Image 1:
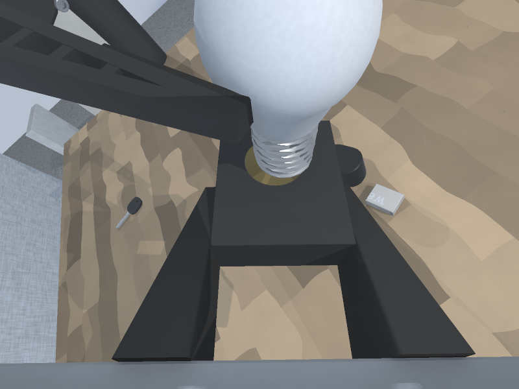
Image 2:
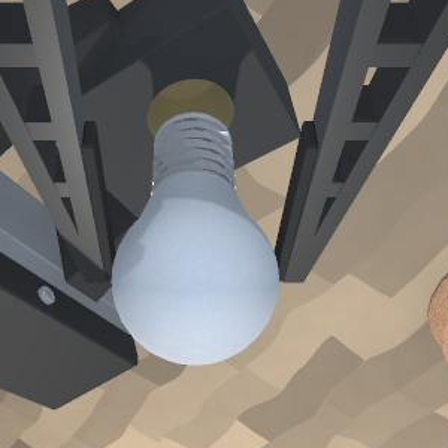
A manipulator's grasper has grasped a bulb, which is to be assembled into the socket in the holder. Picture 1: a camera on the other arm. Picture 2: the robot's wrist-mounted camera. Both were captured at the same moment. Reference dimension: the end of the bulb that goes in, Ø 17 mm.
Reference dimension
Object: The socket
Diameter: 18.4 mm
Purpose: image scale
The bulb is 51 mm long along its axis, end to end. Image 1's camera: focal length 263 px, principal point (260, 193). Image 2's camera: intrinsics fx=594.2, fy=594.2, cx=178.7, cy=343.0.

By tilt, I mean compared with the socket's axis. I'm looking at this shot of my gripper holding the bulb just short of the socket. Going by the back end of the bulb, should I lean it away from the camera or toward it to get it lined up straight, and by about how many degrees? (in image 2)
Away from the camera, 2°
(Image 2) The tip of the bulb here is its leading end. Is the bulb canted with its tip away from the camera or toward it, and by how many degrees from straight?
Tip away from the camera, 2°
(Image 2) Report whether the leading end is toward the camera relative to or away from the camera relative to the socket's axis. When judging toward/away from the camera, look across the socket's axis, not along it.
Away
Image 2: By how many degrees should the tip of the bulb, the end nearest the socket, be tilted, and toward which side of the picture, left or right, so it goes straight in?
6° to the left
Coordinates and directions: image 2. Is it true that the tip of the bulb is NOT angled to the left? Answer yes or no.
yes
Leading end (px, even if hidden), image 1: (283, 154)
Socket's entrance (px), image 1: (274, 160)
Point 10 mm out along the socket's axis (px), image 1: (275, 138)
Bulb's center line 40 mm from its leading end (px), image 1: (285, 4)
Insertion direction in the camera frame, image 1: [0.00, 0.53, 0.85]
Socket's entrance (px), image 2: (190, 116)
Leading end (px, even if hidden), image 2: (192, 142)
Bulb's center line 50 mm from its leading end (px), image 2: (196, 349)
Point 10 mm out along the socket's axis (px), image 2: (196, 151)
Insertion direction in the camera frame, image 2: [-0.10, -0.88, 0.47]
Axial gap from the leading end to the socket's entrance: 4.6 mm
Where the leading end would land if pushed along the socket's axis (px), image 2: (190, 127)
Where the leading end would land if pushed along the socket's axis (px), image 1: (282, 164)
